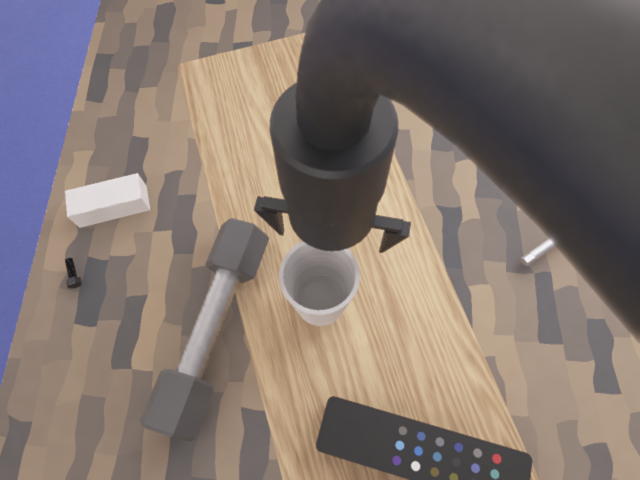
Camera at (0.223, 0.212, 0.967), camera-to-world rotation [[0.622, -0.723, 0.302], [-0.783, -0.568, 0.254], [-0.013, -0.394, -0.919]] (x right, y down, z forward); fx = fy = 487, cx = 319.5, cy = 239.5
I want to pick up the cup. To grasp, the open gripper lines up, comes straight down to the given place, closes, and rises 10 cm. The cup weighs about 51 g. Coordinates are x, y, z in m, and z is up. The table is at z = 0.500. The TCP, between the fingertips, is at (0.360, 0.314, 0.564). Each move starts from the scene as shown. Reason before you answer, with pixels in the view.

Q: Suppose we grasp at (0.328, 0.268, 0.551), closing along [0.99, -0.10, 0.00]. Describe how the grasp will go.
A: Open fingertips: (315, 339) and (382, 270)
Their height above the table: 0.051 m
Way in: clear.
The fingers overlap it by 0.032 m from their tips.
They meet a corner or a slope.
That's too steep for friction to hold.
Answer: It slips out as the fingers close.

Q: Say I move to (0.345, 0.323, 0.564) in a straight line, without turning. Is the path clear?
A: Path of the gripper's tip: (331, 241) to (313, 248)
Height above the table: 0.064 m to 0.064 m
Nothing is in the way.
Answer: Yes.

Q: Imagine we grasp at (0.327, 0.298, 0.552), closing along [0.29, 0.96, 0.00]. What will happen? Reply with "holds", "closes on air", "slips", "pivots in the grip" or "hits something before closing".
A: Open fingertips: (296, 247) and (351, 324)
Their height above the table: 0.052 m
Way in: clear.
The fingers overlap it by 0.031 m from their tips.
Width at the pads: 0.067 m
Once gripped, the pads press on it head-on.
Weight: about 51 g
Center of mass: (320, 290), 0.004 m horizontally from the middle of where it's gripped
The pads can hold that.
Answer: holds

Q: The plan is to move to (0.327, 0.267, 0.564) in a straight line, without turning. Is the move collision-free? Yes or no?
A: Path of the gripper's tip: (331, 241) to (350, 301)
Height above the table: 0.064 m to 0.064 m
After 0.024 m, a finger hits the cup at (288, 252).
Answer: No
